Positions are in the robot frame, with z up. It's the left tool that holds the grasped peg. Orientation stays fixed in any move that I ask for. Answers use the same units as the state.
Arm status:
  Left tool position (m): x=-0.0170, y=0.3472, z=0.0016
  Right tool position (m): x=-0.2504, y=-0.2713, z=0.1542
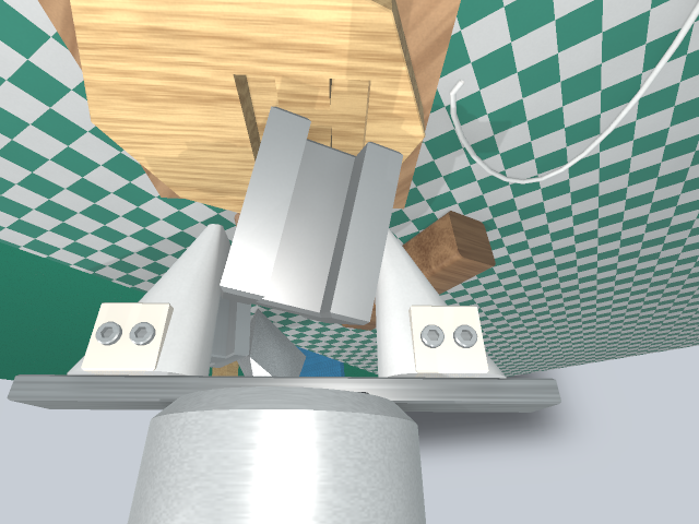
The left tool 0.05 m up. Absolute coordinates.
x=-0.0170, y=0.3472, z=0.0516
